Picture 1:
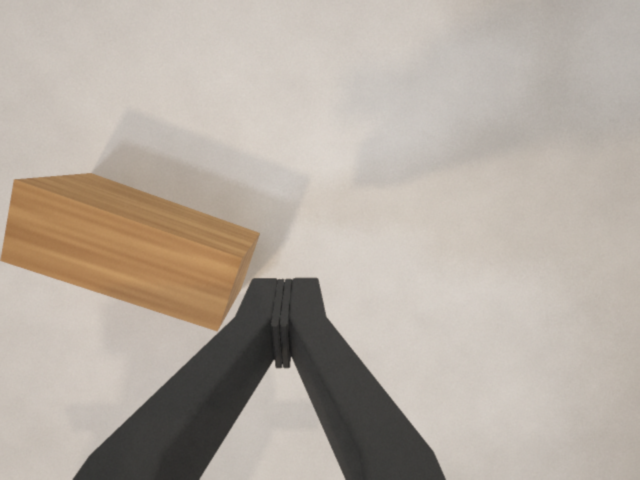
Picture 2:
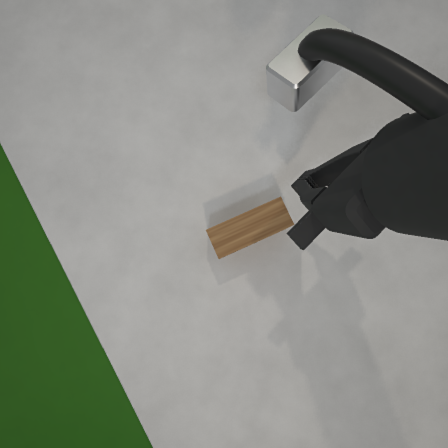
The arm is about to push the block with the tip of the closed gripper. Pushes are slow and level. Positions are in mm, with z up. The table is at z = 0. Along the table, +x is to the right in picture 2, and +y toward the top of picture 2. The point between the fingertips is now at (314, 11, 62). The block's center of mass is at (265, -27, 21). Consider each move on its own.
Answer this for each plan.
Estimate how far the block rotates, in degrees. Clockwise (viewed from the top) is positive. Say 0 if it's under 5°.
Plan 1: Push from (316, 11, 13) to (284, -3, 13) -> -7
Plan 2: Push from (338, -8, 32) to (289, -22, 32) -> 0
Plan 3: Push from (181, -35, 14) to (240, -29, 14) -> 0
